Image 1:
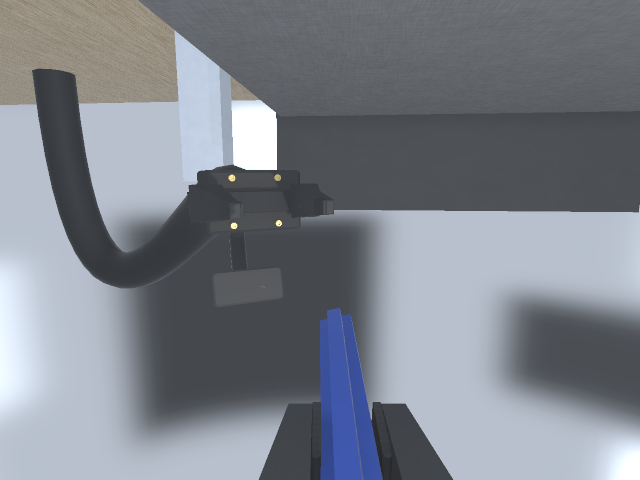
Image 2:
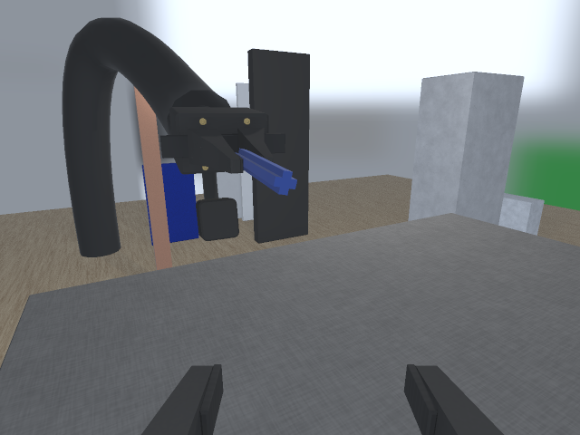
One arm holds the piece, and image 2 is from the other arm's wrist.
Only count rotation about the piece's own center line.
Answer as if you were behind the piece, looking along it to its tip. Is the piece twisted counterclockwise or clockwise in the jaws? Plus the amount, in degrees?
counterclockwise, 13°

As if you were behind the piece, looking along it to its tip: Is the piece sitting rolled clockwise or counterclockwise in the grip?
counterclockwise

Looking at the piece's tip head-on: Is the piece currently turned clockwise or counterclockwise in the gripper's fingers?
clockwise
